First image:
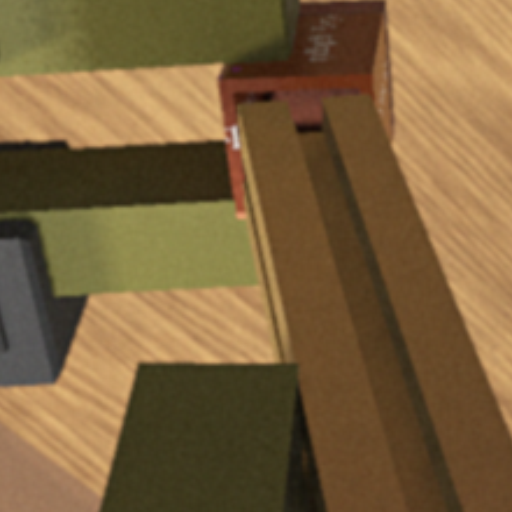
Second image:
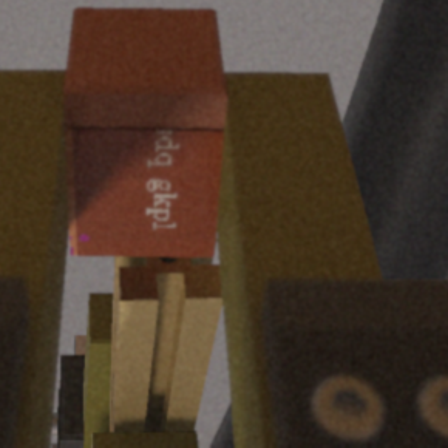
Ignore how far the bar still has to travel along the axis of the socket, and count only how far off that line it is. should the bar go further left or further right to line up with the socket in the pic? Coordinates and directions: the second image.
further left

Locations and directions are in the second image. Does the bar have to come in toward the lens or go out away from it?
in

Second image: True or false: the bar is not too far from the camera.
False

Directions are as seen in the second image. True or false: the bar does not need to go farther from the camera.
True

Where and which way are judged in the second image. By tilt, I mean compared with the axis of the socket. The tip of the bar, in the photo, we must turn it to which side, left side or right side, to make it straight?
left

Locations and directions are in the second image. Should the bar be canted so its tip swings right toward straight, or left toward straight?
Left

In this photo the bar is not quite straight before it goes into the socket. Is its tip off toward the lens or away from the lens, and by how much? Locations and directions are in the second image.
Toward the lens, 14°

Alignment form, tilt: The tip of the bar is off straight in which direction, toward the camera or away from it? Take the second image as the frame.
The tip is off straight by 14° toward the camera.

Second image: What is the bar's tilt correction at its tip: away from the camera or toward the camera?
The tip needs 14° away from the camera.
